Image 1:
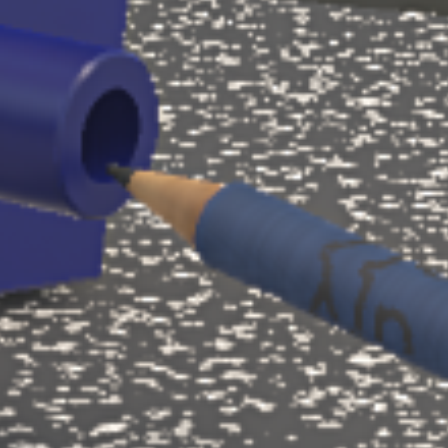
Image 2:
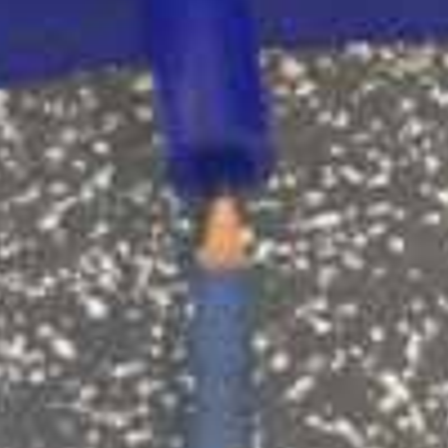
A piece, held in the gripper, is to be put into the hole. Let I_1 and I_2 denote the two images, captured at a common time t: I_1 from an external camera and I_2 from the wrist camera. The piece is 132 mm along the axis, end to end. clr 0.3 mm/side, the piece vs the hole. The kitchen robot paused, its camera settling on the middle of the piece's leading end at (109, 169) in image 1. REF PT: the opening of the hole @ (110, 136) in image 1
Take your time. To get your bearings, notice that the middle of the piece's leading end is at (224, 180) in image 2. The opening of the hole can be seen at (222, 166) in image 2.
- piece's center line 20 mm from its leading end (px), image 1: (271, 245)
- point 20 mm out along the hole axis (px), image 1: (296, 176)
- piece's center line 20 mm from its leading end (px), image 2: (224, 313)
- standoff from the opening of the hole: 0 mm
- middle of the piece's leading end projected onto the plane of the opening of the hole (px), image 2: (223, 179)
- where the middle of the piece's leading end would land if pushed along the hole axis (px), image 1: (107, 168)

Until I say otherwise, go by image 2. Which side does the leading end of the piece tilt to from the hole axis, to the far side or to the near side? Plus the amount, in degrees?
near side, 8 degrees

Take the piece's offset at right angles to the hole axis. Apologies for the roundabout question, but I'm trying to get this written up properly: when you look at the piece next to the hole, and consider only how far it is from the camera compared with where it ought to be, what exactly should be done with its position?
Move it closer to the camera

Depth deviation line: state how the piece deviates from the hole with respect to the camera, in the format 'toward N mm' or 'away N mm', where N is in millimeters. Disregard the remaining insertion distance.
away 3 mm

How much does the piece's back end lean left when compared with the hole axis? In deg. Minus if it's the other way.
8
